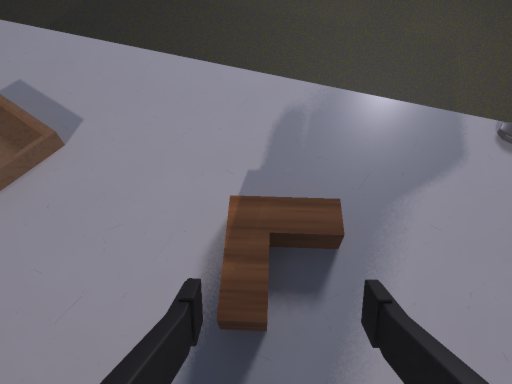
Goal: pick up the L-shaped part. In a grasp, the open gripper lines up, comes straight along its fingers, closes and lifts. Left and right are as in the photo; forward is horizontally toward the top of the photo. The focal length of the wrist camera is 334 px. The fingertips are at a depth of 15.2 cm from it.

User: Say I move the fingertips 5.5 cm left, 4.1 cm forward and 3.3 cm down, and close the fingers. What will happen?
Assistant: A finger hits the L-shaped part on the way in.

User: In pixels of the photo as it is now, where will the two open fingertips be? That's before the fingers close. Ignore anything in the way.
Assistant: (125, 249) and (245, 250)

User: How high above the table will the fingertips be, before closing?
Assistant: 1.7 cm
